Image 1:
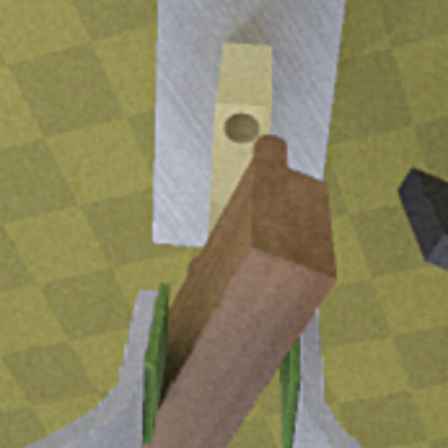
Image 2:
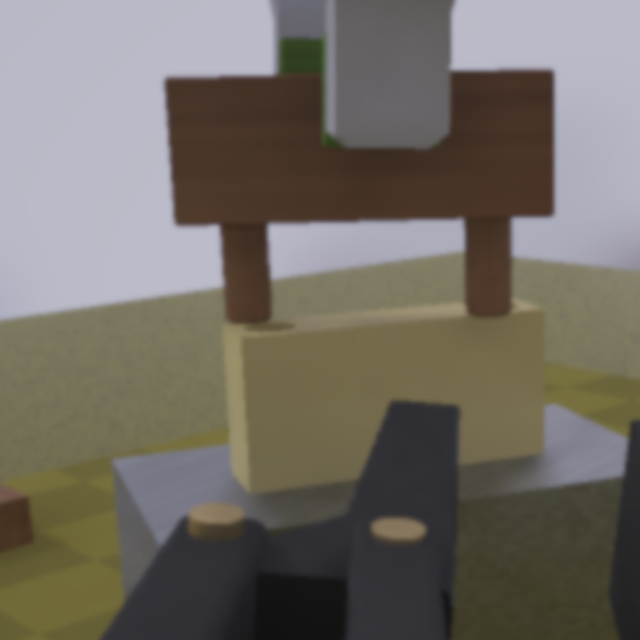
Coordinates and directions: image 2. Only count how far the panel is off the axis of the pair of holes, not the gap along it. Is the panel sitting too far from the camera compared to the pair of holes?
No
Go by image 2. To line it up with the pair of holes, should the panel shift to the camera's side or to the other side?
the other side
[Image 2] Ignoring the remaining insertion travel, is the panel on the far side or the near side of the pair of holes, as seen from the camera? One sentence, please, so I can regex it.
It is on the near side.
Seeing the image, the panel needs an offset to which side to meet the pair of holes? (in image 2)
The right
